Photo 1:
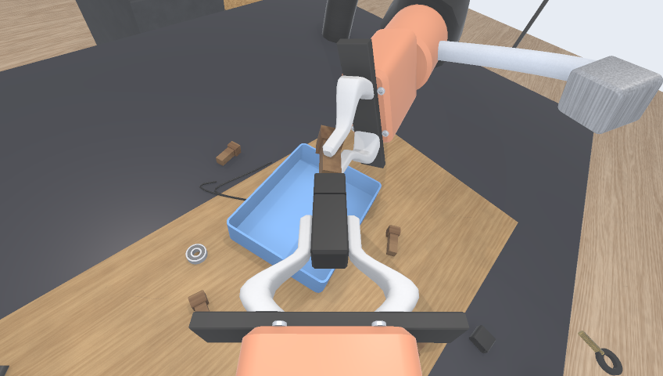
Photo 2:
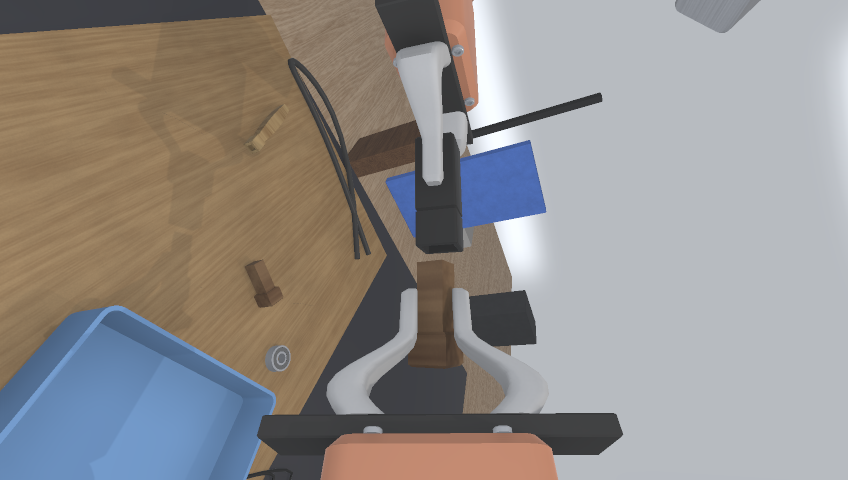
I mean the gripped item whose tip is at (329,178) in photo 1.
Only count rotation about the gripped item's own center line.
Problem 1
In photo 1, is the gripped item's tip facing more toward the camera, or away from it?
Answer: toward
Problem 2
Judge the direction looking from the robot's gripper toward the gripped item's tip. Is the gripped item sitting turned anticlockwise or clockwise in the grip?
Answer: anticlockwise
